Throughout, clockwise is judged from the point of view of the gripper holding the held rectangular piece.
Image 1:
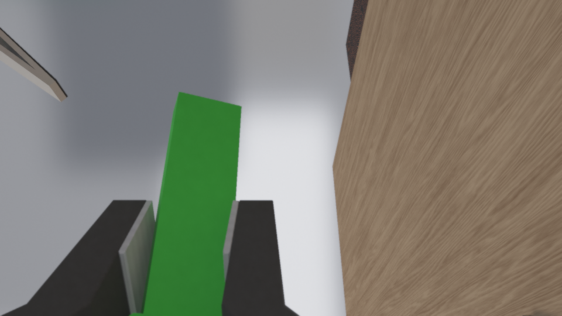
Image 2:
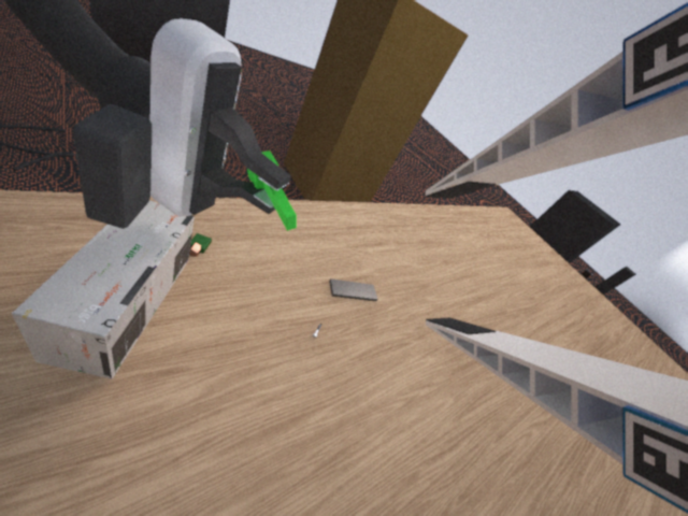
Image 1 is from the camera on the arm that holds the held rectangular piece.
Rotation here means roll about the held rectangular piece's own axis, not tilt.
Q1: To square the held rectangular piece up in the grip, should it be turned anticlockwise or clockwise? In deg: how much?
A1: anticlockwise, 21°
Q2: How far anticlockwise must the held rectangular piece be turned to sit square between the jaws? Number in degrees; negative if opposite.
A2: 21
